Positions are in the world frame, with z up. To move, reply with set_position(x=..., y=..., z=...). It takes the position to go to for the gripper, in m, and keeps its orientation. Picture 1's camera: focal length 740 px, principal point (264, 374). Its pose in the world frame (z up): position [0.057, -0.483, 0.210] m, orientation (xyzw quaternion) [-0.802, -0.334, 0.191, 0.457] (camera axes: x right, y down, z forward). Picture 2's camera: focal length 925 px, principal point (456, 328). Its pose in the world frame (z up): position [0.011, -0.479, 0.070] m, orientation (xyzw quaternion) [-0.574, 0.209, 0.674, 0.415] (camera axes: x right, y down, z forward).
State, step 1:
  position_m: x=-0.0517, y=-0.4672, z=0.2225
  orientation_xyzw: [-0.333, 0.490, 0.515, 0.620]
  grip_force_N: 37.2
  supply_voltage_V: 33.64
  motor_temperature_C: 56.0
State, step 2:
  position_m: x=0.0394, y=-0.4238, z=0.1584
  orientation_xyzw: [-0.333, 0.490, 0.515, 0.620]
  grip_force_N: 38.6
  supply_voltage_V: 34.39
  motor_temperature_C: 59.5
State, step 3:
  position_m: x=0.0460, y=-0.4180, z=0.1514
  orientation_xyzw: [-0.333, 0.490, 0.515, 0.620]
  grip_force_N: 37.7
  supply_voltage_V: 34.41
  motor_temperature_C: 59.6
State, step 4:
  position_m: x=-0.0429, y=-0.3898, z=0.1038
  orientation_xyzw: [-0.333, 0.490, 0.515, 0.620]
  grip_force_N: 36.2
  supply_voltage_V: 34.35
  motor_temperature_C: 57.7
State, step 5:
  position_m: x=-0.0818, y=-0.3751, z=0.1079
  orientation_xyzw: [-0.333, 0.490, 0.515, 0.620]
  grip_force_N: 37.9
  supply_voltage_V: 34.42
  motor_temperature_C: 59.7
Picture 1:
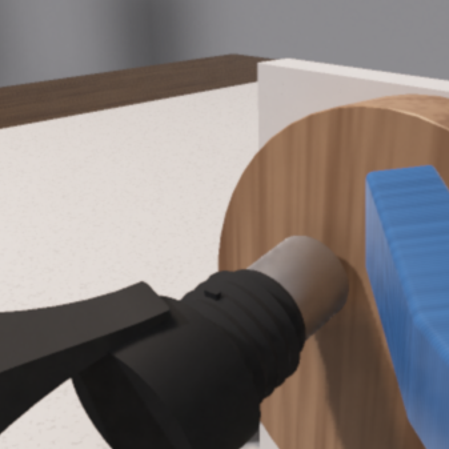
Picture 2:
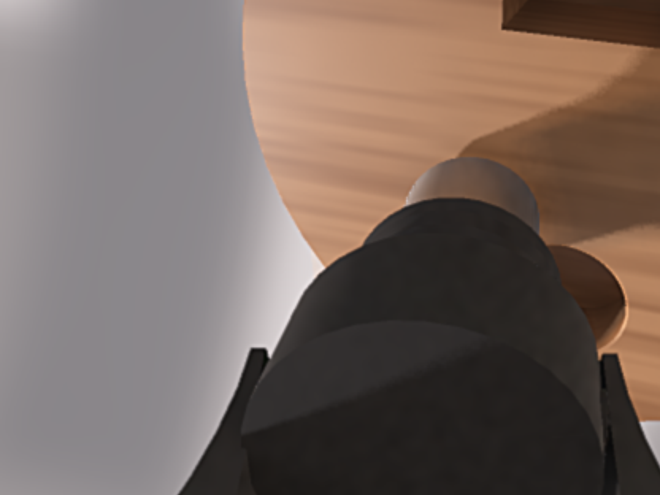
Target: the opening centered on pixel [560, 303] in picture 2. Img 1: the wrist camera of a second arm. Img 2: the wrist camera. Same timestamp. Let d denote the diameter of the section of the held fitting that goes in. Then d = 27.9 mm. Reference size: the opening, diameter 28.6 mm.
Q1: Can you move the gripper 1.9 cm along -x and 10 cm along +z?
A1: set_position(x=-0.1008, y=-0.3751, z=0.2079)
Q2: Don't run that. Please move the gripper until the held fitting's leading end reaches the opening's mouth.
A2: set_position(x=-0.1018, y=-0.3706, z=0.0890)
